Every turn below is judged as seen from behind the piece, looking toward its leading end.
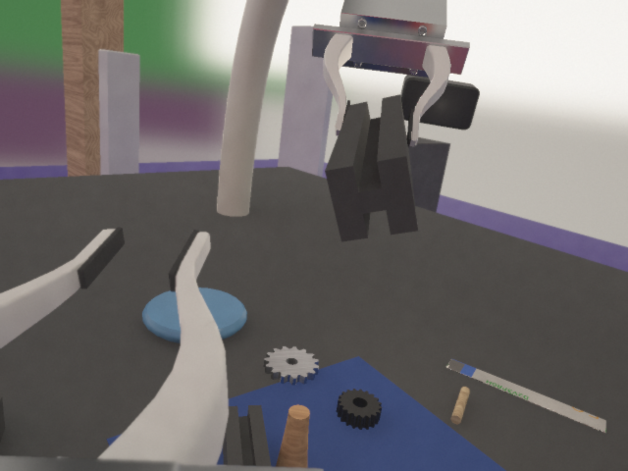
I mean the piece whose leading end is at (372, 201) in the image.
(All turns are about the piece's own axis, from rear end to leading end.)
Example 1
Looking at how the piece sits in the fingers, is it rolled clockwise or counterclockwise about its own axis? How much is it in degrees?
clockwise, 19.3°
